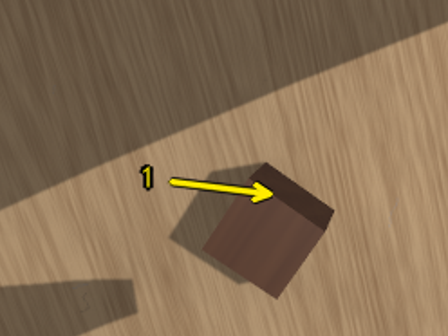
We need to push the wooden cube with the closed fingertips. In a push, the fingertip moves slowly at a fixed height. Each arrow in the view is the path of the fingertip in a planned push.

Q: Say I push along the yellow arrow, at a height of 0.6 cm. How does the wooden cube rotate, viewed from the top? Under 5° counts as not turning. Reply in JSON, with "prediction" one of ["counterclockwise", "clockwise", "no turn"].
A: {"prediction": "clockwise"}
